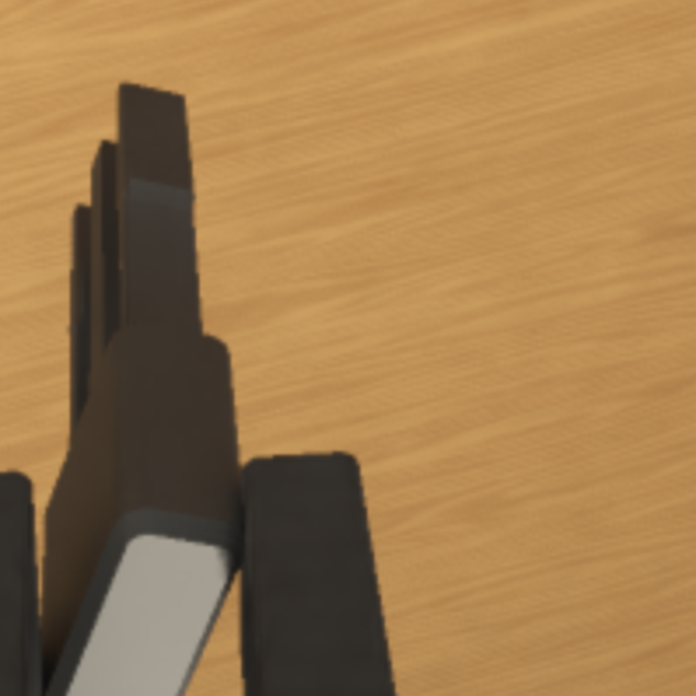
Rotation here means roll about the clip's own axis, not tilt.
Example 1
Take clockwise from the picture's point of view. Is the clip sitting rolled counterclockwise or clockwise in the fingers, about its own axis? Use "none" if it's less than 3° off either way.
Clockwise

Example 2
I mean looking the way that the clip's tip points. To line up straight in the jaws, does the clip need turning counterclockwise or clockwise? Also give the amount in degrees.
Counterclockwise, 18°

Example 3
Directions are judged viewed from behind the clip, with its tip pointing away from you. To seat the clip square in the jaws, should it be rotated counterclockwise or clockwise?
Counterclockwise
